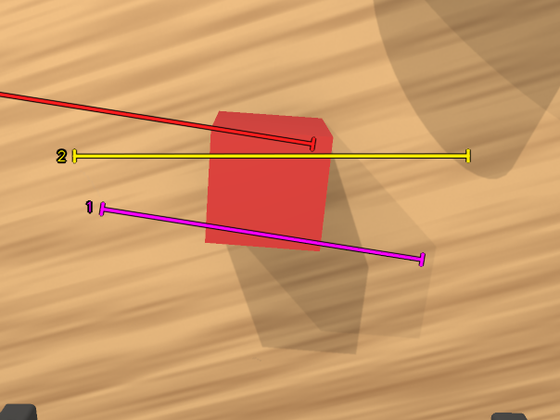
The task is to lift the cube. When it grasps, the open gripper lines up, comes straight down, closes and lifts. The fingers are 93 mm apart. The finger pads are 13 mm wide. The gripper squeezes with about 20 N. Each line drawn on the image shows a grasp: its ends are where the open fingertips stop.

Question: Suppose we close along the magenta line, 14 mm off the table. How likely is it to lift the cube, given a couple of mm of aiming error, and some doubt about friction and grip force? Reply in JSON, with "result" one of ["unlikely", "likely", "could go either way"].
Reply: {"result": "likely"}
